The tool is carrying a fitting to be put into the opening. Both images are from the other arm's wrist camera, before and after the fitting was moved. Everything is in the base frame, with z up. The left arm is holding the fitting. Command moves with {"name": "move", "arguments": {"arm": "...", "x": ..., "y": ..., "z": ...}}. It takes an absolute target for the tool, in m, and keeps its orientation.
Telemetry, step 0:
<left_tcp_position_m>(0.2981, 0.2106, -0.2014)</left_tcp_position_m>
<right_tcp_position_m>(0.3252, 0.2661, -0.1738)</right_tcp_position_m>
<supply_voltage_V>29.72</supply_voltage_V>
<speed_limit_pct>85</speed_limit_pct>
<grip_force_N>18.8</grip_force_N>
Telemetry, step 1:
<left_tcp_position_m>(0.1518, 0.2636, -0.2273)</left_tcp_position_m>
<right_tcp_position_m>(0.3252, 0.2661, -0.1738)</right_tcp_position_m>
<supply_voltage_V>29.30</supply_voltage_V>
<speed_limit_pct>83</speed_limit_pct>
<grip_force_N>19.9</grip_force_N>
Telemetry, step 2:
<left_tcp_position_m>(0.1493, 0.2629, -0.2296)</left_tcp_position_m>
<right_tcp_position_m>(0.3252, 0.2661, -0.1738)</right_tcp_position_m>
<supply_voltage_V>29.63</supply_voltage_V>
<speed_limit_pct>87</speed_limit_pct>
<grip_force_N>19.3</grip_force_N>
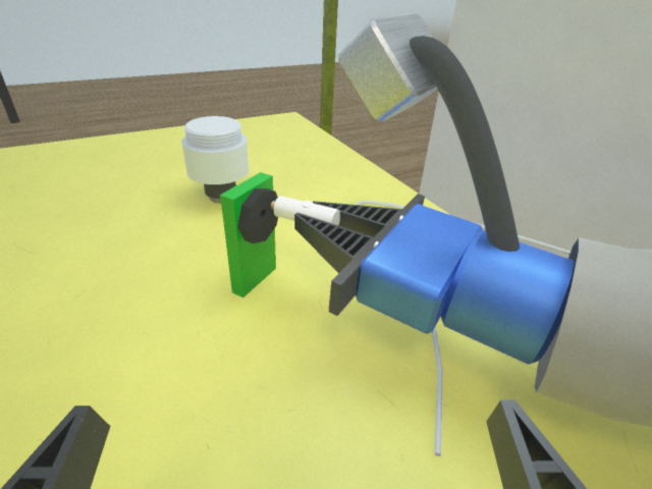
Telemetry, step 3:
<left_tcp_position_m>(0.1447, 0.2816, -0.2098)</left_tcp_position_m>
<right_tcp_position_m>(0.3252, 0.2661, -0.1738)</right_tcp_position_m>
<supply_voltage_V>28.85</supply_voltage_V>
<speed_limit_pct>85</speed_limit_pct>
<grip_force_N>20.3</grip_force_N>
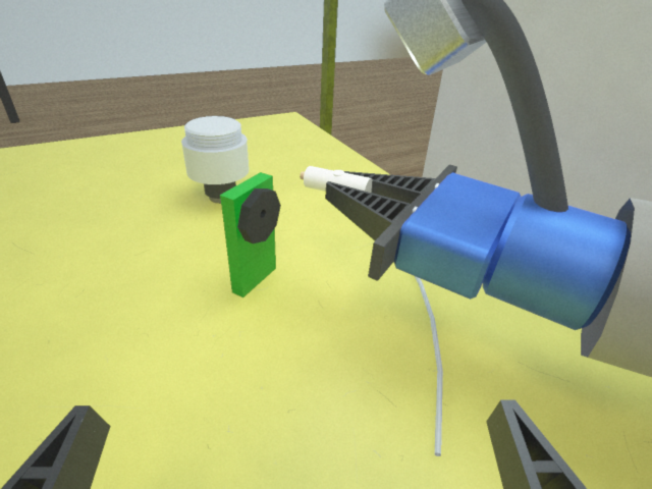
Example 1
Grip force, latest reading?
20.3 N
